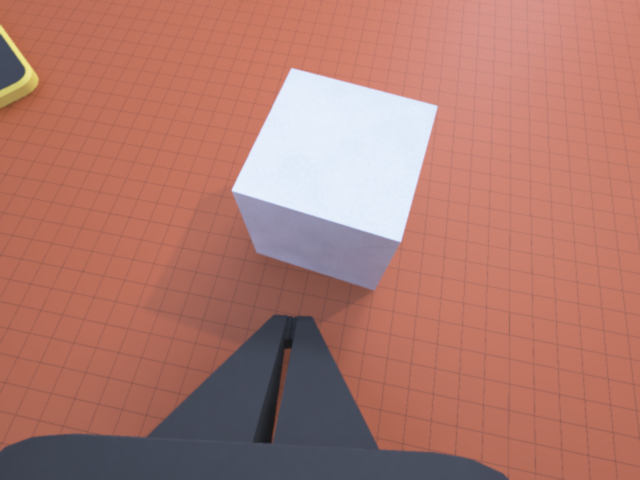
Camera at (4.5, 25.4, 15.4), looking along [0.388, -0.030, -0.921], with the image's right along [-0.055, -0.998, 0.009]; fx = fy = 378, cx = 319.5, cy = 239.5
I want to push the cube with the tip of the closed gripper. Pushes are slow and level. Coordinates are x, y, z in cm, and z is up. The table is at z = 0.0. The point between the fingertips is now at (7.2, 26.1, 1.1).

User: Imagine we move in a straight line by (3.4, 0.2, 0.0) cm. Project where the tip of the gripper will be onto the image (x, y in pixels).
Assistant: (286, 238)

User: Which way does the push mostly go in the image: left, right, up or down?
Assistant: up

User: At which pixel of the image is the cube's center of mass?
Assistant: (336, 188)

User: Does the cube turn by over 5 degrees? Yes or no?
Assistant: Yes

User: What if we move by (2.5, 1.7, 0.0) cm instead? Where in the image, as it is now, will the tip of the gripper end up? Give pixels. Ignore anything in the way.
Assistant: (249, 259)

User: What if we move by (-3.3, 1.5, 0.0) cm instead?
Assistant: (252, 421)

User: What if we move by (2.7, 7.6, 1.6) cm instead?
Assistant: (75, 248)
